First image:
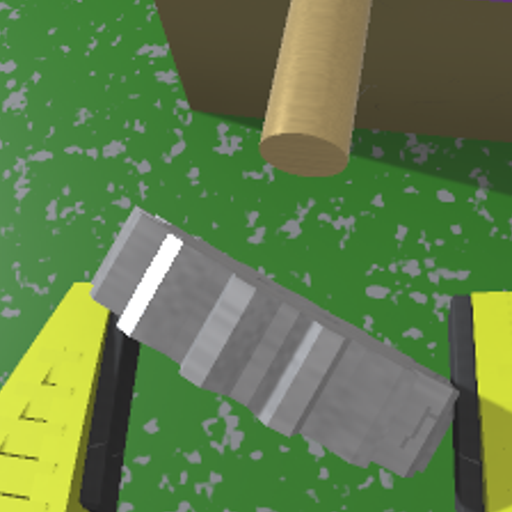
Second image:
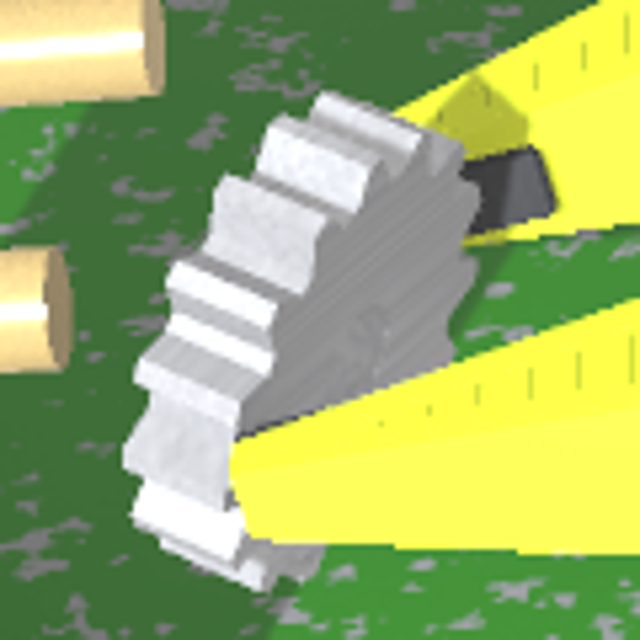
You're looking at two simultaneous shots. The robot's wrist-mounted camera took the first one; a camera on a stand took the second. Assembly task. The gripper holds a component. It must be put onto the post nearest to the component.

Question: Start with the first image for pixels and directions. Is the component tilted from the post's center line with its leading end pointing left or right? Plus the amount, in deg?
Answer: right, 20 deg

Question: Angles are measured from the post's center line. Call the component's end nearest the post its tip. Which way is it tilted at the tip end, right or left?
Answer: right

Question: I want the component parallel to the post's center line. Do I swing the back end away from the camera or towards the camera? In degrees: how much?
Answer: towards, 20 deg

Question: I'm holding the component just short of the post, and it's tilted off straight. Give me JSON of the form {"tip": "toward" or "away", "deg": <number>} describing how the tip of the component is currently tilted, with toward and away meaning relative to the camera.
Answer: {"tip": "toward", "deg": 20}

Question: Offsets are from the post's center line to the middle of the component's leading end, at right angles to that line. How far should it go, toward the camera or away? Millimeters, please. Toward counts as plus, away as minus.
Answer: +2.6 mm
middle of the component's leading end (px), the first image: (299, 302)
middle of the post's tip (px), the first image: (303, 156)
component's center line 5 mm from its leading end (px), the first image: (273, 347)
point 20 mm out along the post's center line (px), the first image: (269, 353)
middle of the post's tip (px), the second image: (58, 307)
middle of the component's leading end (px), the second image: (255, 319)
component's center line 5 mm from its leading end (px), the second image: (314, 345)
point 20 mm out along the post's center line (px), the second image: (328, 289)
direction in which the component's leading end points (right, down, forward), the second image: [-0.84, -0.32, 0.44]
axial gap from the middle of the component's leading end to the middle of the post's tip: 14.0 mm
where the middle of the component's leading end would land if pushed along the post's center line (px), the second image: (68, 331)
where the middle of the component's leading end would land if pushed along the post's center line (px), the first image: (320, 171)

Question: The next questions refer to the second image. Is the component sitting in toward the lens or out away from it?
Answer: out

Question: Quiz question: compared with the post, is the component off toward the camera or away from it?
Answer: Away from it
